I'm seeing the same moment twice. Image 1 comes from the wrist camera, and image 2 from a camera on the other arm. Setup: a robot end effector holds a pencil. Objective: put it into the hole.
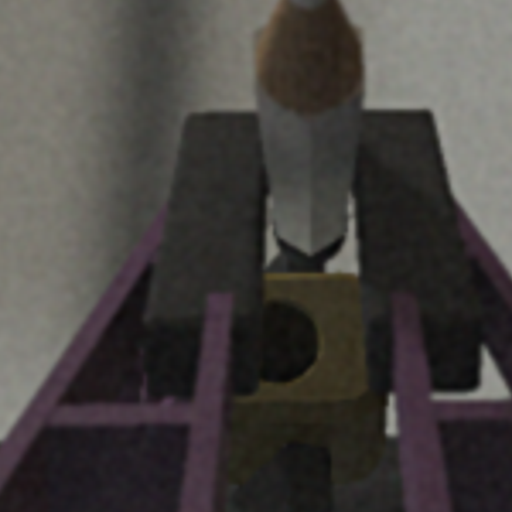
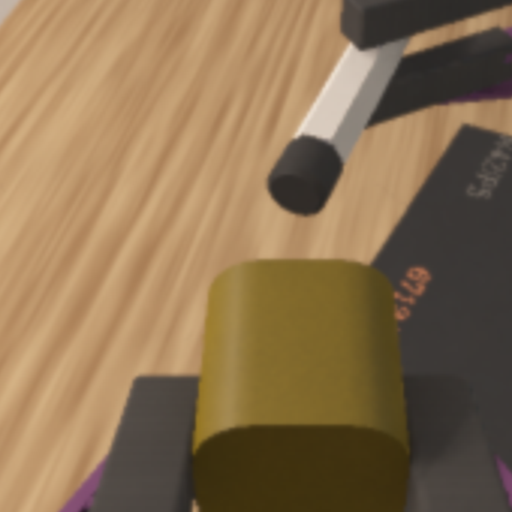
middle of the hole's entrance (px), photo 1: (279, 341)
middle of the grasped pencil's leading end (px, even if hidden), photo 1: (310, 228)
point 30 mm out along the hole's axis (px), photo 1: (273, 236)
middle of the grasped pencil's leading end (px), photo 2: (294, 195)
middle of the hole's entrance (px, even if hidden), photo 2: (305, 319)
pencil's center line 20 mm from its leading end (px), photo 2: (336, 120)
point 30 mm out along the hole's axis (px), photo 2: (304, 167)
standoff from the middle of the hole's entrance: 29.2 mm
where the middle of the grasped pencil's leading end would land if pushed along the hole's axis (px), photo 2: (293, 345)
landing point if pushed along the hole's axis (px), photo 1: (311, 330)
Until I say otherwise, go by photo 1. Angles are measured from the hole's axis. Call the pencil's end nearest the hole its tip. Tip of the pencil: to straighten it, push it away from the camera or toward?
Toward
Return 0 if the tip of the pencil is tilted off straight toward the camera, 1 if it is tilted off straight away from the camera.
1
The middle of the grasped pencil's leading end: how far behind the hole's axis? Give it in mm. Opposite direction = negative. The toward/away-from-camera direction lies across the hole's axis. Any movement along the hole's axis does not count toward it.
1.4
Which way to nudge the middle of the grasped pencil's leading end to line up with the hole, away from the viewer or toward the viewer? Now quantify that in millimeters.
toward, 1.4 mm
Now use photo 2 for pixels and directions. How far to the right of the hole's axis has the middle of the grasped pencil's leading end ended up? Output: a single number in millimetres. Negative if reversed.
-1.5
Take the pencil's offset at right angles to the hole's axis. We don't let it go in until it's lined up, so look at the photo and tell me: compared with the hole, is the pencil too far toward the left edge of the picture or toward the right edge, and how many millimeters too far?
Toward the left edge, 1.5 mm
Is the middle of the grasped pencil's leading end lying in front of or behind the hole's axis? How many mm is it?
behind, 5.0 mm
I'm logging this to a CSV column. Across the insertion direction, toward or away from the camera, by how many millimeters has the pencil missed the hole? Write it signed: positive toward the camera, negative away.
-5.0
